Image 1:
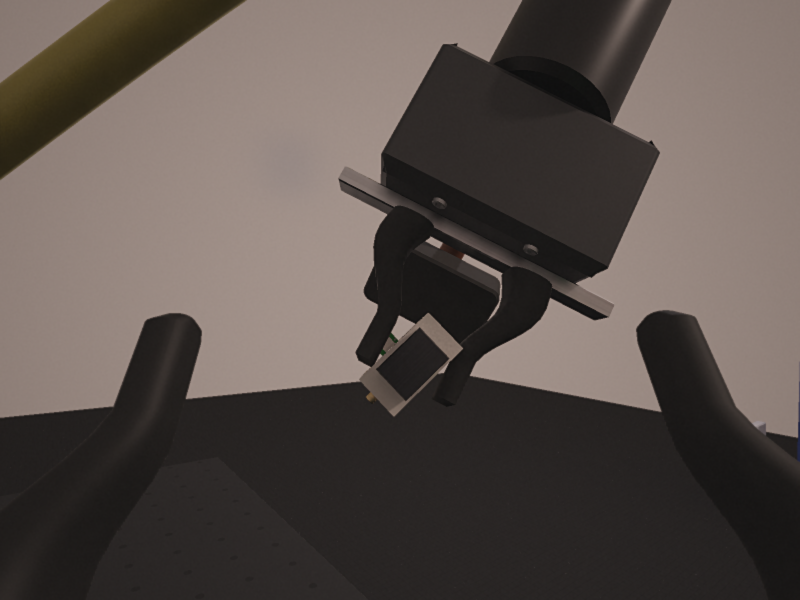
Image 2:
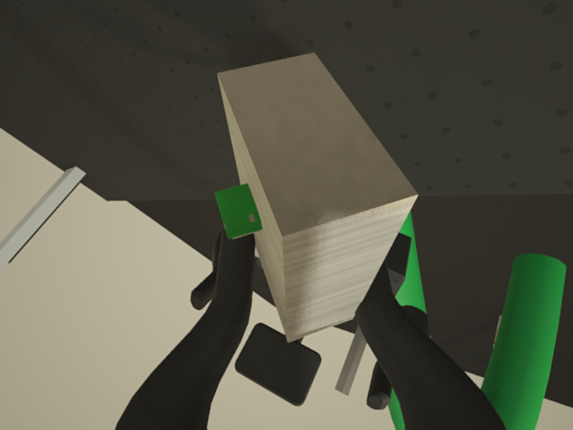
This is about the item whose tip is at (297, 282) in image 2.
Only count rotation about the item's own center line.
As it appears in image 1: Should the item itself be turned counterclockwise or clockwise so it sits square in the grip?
counterclockwise

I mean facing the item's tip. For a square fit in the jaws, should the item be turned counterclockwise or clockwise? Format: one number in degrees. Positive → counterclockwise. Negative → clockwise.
19

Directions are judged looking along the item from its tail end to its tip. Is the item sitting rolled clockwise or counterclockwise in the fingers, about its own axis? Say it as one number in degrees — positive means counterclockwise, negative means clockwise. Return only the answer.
19
